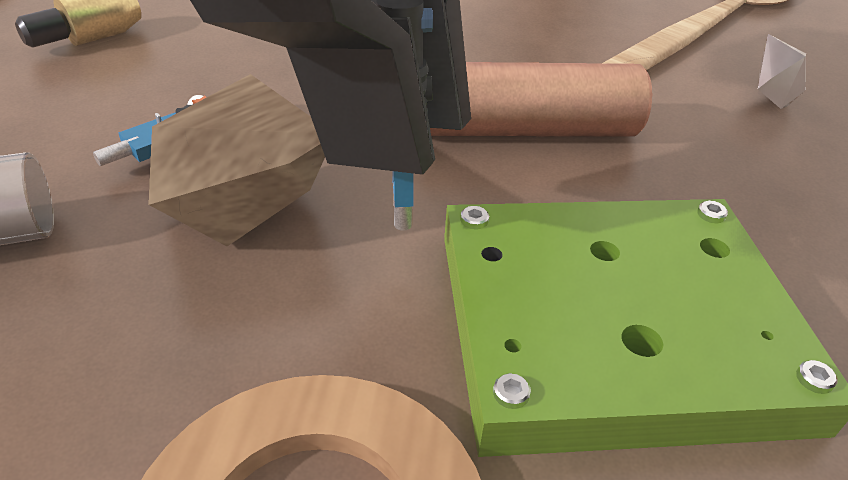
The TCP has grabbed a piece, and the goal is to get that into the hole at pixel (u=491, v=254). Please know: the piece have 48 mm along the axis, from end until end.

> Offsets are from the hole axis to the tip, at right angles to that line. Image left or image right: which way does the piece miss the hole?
Image left

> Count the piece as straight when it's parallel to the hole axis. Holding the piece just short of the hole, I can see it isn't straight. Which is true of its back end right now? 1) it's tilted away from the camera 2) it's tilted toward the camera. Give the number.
1

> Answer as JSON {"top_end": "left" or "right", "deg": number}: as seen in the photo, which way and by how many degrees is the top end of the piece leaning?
{"top_end": "left", "deg": 2}

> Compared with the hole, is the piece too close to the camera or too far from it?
Too far

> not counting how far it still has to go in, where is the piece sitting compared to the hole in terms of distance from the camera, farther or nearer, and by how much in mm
farther, 6.4 mm

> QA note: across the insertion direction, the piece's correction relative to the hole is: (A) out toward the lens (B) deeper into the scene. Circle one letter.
A
